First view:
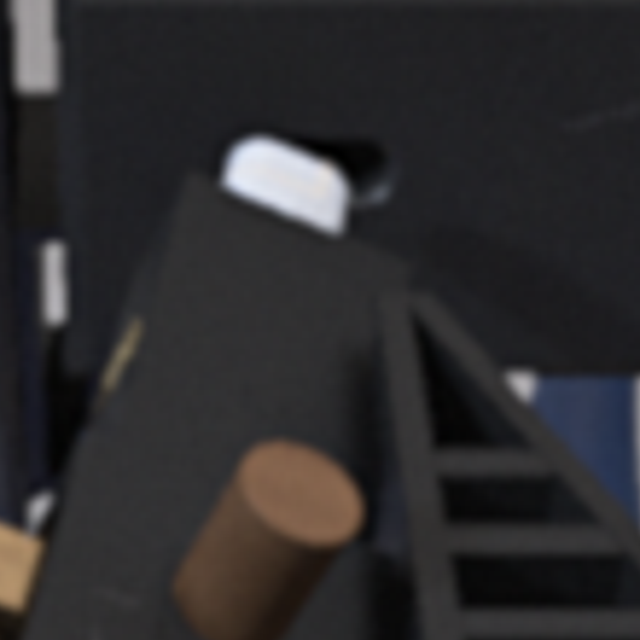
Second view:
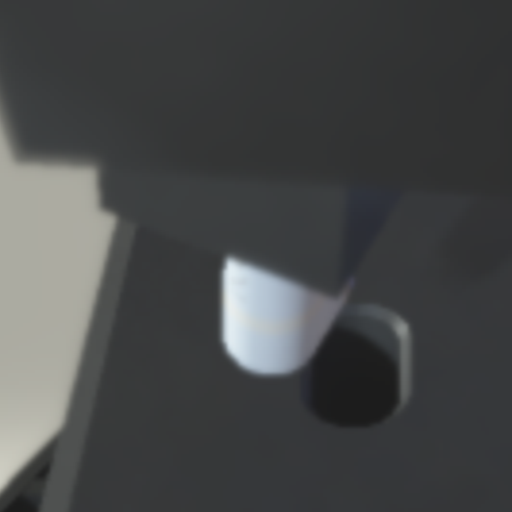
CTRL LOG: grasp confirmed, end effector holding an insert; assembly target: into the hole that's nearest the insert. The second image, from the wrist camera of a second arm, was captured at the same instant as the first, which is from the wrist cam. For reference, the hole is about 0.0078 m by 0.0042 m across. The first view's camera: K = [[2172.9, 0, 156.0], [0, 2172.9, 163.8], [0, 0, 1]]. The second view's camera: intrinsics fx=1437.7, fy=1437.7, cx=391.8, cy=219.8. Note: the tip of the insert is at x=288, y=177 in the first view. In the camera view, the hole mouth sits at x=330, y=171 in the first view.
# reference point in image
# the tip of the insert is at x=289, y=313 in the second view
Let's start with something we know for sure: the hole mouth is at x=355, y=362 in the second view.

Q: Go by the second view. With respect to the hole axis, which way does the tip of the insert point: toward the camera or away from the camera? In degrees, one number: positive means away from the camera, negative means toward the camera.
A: 8.9
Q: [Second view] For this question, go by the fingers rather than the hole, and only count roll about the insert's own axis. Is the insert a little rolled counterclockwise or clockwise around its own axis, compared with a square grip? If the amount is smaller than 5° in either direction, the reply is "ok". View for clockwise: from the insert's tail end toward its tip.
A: Clockwise
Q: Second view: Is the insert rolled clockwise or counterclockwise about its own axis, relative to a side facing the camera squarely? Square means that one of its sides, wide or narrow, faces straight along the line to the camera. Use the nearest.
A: Clockwise
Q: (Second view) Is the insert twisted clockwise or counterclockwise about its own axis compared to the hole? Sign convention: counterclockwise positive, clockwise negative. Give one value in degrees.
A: -22.6
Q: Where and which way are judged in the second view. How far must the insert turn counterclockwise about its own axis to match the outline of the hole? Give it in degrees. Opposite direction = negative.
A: 22.6
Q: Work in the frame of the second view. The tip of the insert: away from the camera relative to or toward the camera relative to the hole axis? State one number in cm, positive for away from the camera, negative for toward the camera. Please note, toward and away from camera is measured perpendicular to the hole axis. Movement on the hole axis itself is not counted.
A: -0.27
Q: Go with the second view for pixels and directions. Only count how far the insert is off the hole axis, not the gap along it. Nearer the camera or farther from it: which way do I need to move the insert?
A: Farther from it.
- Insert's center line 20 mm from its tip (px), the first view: x=244, y=387
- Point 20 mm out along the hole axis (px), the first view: x=348, y=348
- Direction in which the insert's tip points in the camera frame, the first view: [0.17, -0.56, 0.81]
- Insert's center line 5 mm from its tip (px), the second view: x=294, y=232
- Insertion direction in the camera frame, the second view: [0.00, 0.80, 0.60]
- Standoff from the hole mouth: 0.55 cm
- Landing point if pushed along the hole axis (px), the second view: x=295, y=405
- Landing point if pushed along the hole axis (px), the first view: x=285, y=134
